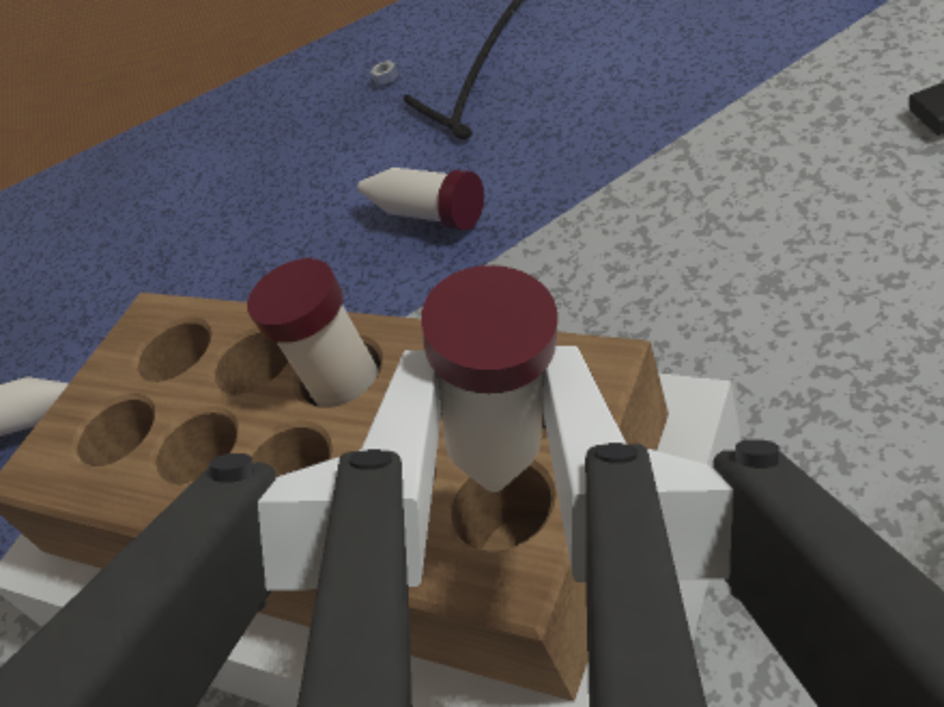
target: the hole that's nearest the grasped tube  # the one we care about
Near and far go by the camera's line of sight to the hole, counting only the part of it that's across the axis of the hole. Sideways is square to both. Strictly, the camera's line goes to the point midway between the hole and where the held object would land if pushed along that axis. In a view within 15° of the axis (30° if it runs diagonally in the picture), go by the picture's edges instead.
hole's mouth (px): (498, 501)
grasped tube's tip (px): (494, 482)
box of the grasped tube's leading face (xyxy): [482, 472, 505, 492]
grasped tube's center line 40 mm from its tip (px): (490, 343)
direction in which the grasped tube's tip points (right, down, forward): [0.03, 0.63, 0.78]
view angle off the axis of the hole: 37°
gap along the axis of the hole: 10.2 mm
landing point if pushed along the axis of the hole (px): (509, 513)
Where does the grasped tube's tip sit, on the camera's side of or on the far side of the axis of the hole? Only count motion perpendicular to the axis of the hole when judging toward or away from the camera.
camera's side
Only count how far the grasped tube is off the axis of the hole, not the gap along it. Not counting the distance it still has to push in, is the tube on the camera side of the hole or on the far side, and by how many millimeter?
On the camera side, 3.4 mm.
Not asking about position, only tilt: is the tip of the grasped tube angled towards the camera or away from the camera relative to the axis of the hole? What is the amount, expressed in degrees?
away, 10°
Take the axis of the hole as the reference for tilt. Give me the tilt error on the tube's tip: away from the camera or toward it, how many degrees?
Away from the camera, 10°
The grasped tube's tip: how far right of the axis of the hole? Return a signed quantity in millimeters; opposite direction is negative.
0.8
